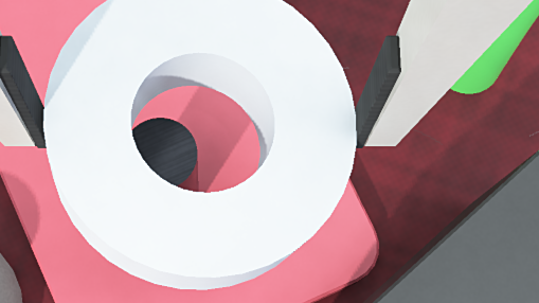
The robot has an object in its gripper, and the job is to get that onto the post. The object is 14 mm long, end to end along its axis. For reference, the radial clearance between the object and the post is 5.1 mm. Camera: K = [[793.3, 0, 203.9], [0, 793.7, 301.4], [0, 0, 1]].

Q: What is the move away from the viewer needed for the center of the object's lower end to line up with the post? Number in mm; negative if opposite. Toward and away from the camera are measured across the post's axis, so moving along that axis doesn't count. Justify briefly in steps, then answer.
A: Leading end at [194, 148], post at [160, 153]
Gap along the axis ≈ 5.5 mm
Pushed straight on, it lands at [195, 158]
Its miss has a component of 8.1 px toward the viewer
Scale that way ≈ 4.93 px/mm
Offset = 8.1 / 4.93 = 1.6 mm
Answer: 1.6
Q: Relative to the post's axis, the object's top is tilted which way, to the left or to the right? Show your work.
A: Leading end at [194, 148]
10 mm back along its center line: [200, 130]
If it were straight, that would be at [194, 129]
The difference has a component of 6.5 px to the right
At about 5.67 px/mm, that's 6.5 / 5.67 = 1.1 mm
Its top leans asin(1.1 / 10) = 6° that way, so its leading end points to the left
Answer: Right
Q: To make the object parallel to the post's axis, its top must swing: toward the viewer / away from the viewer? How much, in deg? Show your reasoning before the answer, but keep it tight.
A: If it were straight, the object would be seen about 19° from end-on
It's seen about 19° from end-on
Its top leans 19 - 19 = 0°
Answer: 0°
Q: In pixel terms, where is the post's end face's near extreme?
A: [163, 189]
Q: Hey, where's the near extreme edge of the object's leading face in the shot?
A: [209, 289]
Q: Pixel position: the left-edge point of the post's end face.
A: [122, 157]
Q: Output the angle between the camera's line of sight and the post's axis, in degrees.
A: 19°
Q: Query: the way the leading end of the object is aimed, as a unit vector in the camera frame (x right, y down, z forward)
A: [-0.12, 0.13, 0.98]
